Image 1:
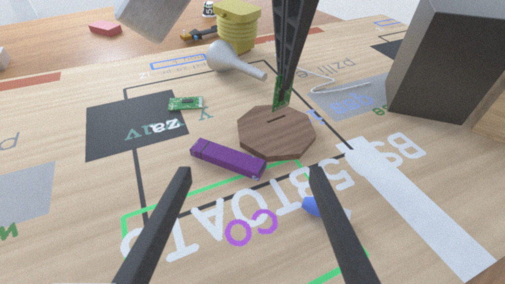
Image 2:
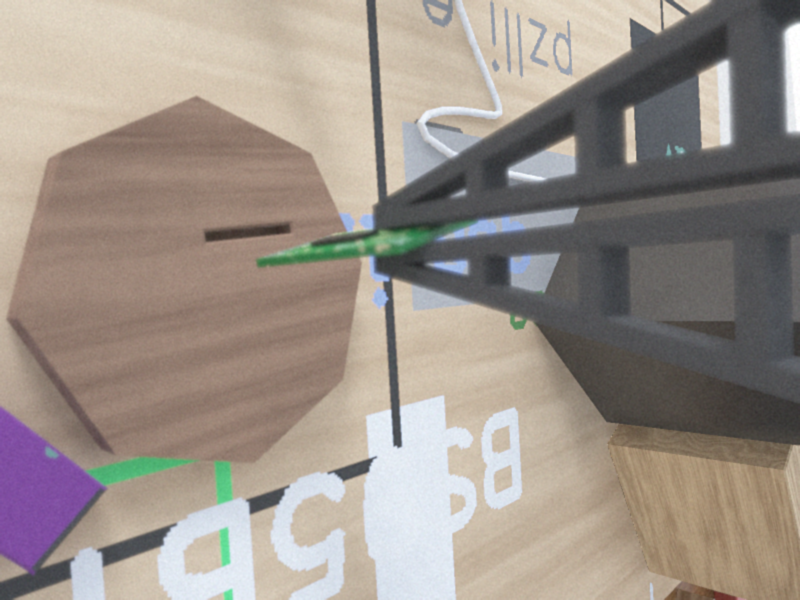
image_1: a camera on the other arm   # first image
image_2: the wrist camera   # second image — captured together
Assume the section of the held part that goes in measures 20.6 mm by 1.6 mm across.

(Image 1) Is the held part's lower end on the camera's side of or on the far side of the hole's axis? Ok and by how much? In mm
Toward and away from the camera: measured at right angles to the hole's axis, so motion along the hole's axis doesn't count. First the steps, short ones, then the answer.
Image 1: leading end at [280, 108], hole at [276, 118]
Image 2: leading end at [298, 249], hole at [251, 232]
Let g be the gap along the axis, d the offset away from image 1's camera, and s the offset to the right in image 1
s ≈ 2.6 mm
In image 1 it looks 9.5 mm out along the axis: 0.77 g + 0.64 d = 9.5
In image 2 it looks 4.9 mm across the axis (down is positive): -0.75 d + 0.66 s = 4.9
Solving: g = 15.9 mm, d = -4.2 mm
Answer: Camera's side, 4.2 mm
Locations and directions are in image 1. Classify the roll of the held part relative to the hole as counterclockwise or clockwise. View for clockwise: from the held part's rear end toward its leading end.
Counterclockwise
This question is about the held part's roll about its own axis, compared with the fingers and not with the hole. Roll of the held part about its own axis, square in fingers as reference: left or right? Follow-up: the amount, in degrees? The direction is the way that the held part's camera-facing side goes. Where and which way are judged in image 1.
Right, 17 degrees
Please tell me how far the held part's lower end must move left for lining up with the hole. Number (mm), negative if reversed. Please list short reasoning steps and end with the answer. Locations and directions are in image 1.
Leading end at [280, 108], hole at [276, 118]
Gap along the axis ≈ 15.9 mm
Pushed straight in, it lands at [279, 121]
Its miss has a component of 2.7 px right
Scale that way ≈ 1.04 px/mm
Offset = 2.7 / 1.04 = 2.6 mm
Answer: 2.6
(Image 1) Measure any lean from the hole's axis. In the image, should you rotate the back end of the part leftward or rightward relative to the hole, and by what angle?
Leftward, 2°
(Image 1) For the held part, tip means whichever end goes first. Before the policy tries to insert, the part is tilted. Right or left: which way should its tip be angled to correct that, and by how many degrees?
Right, 2 degrees
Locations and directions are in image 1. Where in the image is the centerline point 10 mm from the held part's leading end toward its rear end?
[281, 99]
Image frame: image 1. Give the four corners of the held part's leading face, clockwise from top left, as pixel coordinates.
[271, 112], [287, 104], [289, 105], [272, 112]
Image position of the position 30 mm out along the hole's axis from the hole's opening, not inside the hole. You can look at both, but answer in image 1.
[279, 92]
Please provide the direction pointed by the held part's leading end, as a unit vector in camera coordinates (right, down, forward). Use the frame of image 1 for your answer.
[-0.05, 0.72, 0.69]
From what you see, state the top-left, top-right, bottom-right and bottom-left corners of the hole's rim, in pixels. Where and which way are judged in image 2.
[205, 231], [291, 223], [292, 233], [207, 242]
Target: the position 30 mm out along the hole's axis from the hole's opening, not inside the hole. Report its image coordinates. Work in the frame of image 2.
[344, 215]
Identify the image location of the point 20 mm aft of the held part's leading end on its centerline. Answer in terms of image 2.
[371, 240]
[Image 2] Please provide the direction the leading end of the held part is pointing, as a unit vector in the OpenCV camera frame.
[-0.74, 0.03, 0.67]
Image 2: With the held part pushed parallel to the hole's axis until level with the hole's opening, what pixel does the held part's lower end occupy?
[253, 255]
